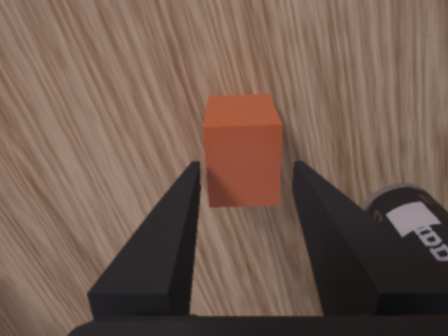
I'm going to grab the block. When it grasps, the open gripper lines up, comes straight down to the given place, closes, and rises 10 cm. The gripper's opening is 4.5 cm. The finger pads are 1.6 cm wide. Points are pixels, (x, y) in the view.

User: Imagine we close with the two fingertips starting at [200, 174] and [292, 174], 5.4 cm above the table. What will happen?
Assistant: The fingers miss it, and close on air.
